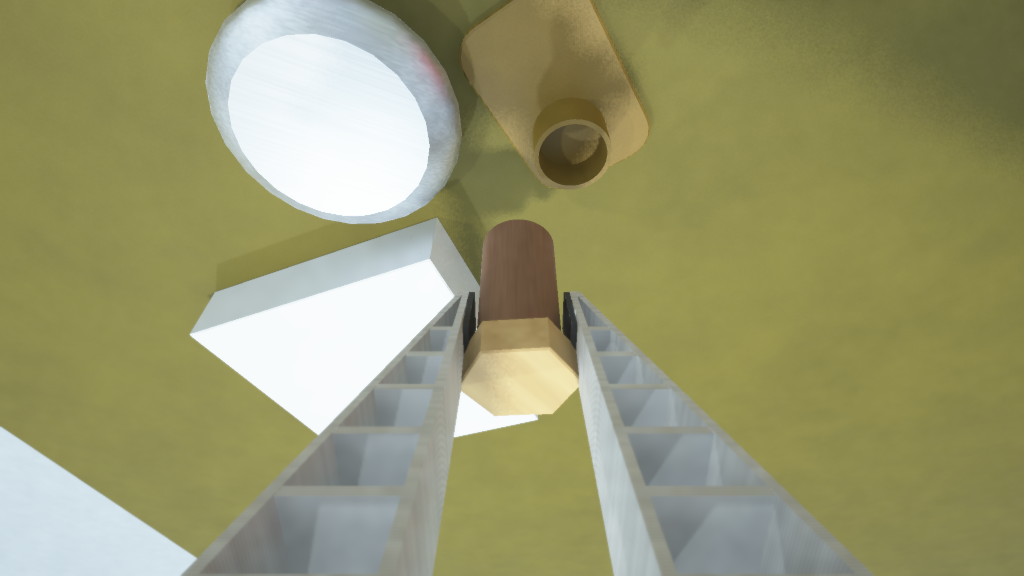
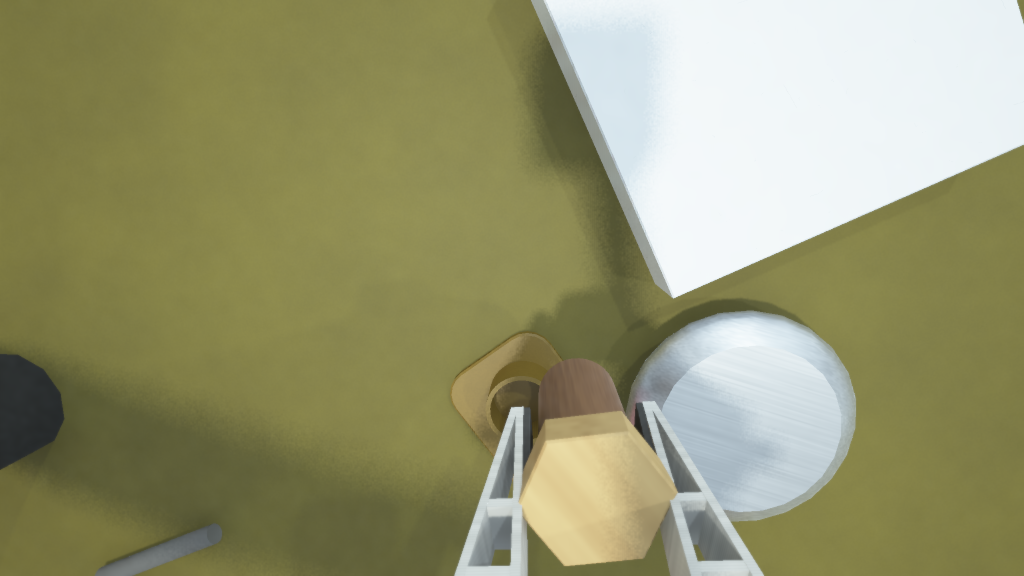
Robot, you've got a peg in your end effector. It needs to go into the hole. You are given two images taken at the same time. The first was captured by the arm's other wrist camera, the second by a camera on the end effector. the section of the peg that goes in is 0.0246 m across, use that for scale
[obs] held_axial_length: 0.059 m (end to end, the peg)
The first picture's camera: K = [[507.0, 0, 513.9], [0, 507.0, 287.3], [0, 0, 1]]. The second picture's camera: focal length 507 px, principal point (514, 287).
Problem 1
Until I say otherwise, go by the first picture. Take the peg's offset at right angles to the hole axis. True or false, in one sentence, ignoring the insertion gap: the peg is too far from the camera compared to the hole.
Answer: True, it is too far from the camera.
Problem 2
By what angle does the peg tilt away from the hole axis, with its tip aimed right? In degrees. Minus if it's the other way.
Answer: 0
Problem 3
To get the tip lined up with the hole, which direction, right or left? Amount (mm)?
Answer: right, 21.9 mm
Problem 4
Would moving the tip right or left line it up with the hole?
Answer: right
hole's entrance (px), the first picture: (572, 156)
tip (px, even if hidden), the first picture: (518, 244)
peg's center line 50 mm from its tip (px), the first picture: (519, 357)
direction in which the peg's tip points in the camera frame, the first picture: [0.00, -0.70, 0.72]
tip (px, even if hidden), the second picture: (576, 392)
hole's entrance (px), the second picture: (522, 410)
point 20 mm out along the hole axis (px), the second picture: (520, 435)
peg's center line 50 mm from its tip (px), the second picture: (591, 477)
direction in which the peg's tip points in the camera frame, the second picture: [0.05, -0.19, 0.98]
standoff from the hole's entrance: 28.2 mm
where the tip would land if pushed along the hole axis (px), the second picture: (571, 363)
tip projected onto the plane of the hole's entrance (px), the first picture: (517, 198)
